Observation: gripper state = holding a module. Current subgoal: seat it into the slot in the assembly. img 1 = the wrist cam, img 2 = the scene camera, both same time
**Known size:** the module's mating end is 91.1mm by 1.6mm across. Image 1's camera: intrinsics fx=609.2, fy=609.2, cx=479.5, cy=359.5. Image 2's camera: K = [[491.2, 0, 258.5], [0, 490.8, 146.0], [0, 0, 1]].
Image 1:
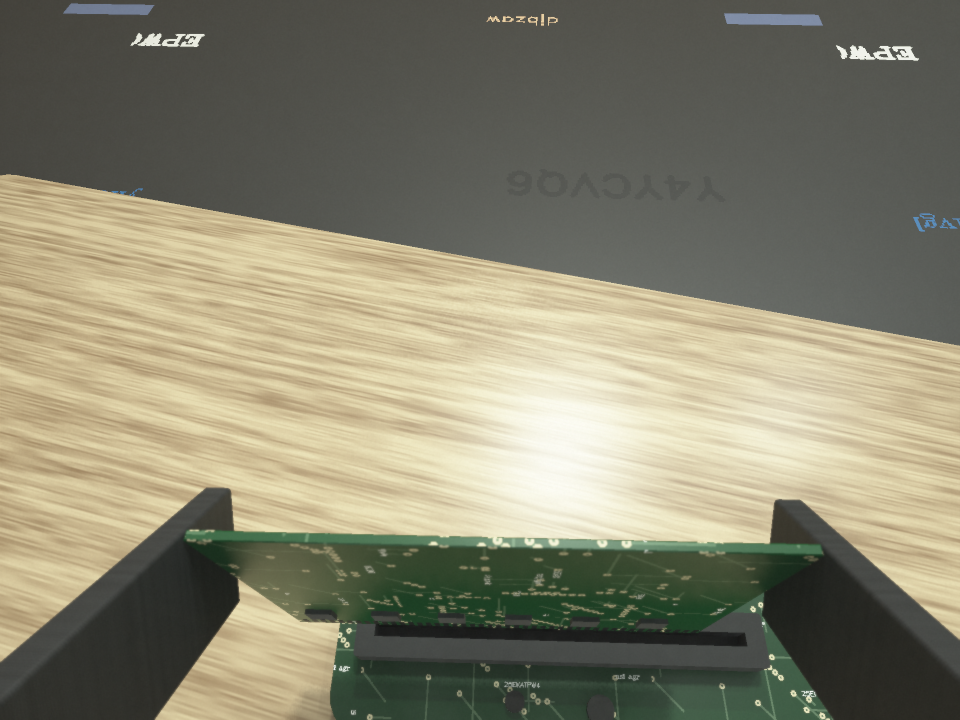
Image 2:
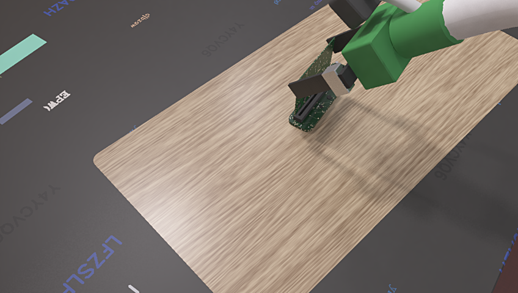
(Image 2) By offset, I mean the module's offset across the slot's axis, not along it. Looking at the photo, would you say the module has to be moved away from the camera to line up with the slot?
Yes
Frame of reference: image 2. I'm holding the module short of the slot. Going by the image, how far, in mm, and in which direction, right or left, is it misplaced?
5.6 mm, left
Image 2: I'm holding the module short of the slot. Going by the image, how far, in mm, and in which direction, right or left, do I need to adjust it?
5.6 mm, right
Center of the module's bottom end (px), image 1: [496, 623]
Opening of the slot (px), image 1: [558, 634]
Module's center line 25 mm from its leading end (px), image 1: [497, 600]
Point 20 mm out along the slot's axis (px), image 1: [566, 619]
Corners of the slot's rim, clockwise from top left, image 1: [378, 622], [741, 632], [744, 646], [377, 636]
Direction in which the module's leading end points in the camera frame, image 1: [0.02, 0.55, 0.84]
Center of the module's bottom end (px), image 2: [311, 93]
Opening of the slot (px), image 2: [316, 94]
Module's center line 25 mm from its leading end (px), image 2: [313, 80]
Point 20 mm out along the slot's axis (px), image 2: [317, 83]
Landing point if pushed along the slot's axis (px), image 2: [310, 101]
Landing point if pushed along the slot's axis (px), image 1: [496, 634]
